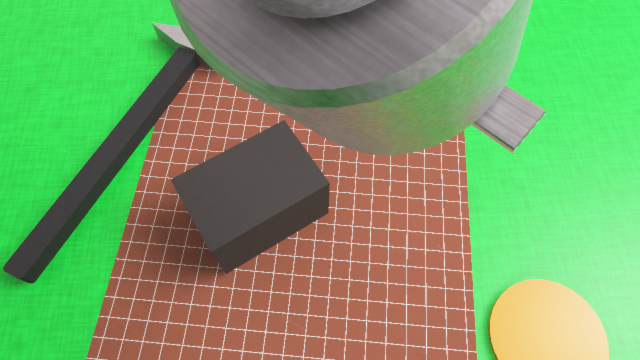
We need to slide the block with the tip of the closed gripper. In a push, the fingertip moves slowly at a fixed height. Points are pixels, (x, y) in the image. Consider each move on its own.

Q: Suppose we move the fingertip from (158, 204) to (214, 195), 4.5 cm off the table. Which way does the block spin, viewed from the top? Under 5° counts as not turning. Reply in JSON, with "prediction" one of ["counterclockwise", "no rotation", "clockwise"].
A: {"prediction": "no rotation"}

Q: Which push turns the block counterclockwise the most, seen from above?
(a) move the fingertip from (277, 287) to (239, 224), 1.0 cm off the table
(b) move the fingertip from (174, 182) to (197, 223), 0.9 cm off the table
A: (b)

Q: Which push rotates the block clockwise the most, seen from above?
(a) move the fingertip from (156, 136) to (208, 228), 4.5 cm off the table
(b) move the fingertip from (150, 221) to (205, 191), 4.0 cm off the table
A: (b)
